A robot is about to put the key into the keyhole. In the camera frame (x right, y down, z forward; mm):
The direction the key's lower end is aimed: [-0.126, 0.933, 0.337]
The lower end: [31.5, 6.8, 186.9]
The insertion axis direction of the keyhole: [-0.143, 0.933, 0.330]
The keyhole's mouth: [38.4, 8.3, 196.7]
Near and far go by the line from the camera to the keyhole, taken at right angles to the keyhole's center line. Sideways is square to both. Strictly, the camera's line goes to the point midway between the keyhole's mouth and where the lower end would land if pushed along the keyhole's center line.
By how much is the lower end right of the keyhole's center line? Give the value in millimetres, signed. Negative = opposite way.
-5
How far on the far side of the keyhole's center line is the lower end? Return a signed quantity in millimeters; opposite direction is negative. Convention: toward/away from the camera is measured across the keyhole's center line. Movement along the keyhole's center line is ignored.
-10
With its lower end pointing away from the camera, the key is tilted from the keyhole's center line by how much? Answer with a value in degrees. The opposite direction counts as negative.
0.6
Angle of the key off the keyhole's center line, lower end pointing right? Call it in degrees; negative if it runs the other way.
0.9
